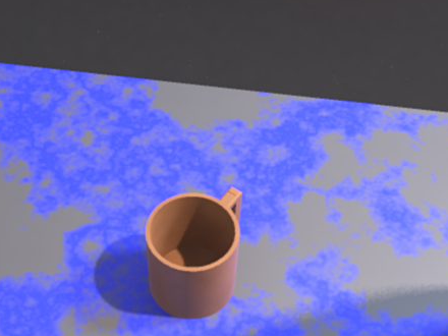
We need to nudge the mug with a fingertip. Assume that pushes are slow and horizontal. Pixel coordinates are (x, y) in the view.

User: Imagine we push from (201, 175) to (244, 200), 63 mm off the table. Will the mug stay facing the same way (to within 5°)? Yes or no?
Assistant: No
